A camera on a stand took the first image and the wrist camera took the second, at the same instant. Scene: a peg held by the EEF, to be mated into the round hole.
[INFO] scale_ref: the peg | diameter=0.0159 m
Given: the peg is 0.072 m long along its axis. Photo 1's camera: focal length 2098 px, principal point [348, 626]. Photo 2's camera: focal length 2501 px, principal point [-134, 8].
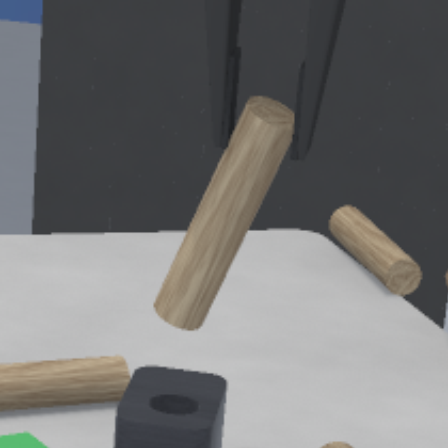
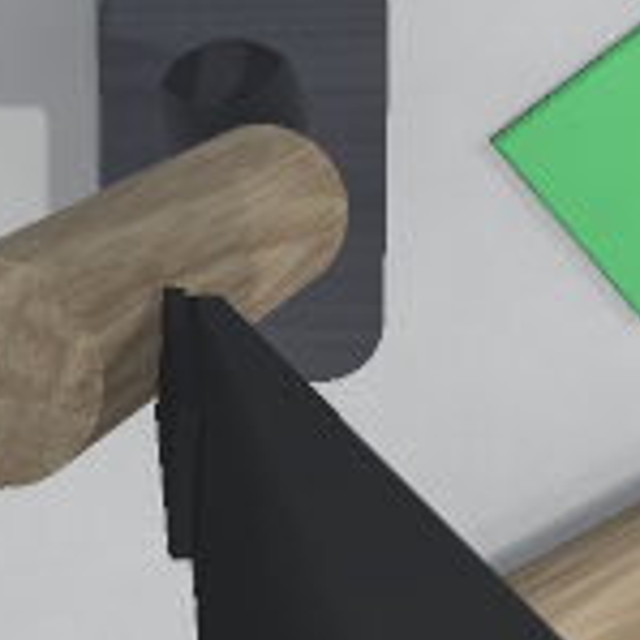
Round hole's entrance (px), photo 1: [174, 404]
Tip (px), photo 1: [178, 313]
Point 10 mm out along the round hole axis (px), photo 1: [176, 374]
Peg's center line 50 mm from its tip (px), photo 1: [242, 177]
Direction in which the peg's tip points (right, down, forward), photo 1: [-0.42, 0.69, 0.58]
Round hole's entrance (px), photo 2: [231, 112]
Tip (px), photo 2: [263, 208]
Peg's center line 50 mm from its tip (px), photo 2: [95, 309]
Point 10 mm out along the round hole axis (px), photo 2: [238, 142]
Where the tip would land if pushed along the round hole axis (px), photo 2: [241, 112]
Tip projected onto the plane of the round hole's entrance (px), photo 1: [170, 404]

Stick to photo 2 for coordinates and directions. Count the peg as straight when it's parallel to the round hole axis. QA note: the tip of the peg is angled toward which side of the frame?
Right

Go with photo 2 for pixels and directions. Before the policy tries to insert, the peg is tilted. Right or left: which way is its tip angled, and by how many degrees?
Right, 16 degrees

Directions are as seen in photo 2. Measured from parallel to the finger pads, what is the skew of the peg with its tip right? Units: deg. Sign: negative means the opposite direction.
19

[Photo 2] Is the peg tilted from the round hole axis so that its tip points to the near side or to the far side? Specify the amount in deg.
Far side, 15°

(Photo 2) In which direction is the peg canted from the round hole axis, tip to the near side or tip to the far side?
Far side
